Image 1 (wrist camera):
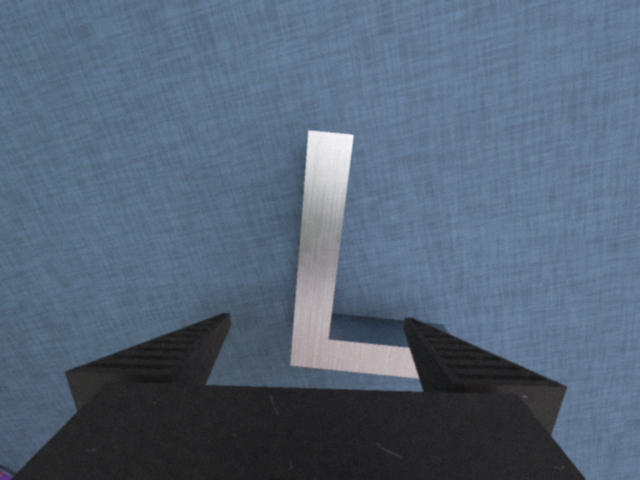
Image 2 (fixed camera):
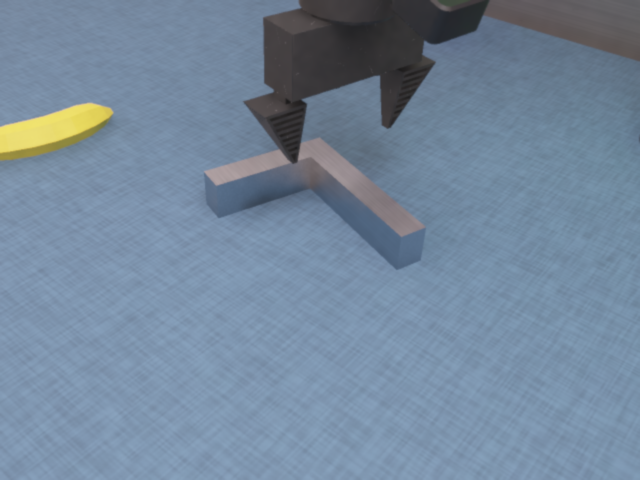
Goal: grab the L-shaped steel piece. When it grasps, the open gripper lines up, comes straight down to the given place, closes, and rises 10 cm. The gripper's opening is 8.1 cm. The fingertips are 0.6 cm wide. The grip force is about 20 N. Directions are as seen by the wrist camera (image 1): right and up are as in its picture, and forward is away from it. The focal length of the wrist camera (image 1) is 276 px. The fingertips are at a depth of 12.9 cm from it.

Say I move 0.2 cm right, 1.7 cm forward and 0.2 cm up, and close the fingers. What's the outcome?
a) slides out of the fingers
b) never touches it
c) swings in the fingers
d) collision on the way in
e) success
b

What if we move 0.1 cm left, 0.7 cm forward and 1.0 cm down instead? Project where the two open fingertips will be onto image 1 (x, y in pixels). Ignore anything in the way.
(234, 334) and (398, 339)

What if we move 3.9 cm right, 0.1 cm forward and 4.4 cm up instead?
(313, 225) and (487, 228)
